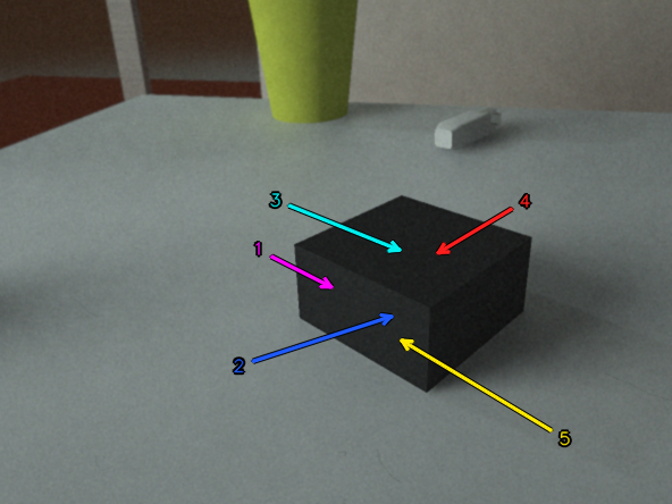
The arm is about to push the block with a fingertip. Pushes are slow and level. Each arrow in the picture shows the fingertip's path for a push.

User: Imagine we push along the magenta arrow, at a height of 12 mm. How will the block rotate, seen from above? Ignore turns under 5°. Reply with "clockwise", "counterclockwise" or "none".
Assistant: counterclockwise
